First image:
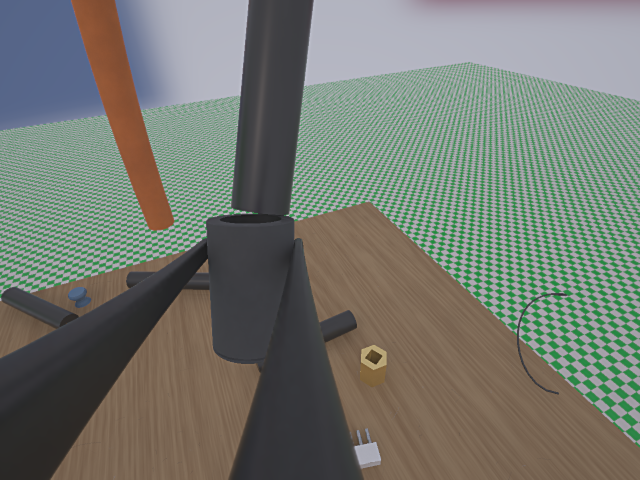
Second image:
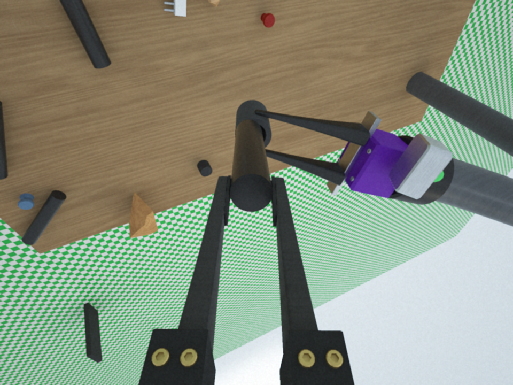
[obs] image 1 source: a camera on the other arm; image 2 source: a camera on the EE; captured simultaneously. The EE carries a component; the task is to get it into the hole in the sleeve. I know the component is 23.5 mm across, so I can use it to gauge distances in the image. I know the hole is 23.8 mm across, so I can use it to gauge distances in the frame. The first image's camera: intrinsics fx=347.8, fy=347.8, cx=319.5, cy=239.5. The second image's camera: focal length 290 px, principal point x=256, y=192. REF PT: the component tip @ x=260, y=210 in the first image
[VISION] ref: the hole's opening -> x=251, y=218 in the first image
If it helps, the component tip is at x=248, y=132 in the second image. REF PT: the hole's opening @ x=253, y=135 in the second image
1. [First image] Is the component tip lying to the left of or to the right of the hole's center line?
right
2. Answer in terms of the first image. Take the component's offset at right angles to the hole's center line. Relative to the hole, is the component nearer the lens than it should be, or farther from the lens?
Farther
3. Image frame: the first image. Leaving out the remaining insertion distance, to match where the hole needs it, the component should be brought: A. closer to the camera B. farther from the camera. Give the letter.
A
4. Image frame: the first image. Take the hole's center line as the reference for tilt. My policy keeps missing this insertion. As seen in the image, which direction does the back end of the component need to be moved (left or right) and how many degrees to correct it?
Left, 7 degrees
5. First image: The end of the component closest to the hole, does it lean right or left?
It leans left.
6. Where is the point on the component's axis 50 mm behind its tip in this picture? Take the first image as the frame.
x=273, y=80
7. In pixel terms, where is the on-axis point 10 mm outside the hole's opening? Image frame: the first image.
x=250, y=193
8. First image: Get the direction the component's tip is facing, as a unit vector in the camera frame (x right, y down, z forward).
[-0.13, 0.98, 0.16]
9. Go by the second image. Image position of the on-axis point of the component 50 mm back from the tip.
x=249, y=151
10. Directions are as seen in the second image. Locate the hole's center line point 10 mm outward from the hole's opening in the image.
x=253, y=140
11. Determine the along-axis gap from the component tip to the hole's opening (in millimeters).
2.7 mm
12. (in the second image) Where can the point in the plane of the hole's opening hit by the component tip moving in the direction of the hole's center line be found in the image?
x=248, y=131
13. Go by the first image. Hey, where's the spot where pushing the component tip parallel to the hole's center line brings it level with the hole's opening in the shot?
x=260, y=217
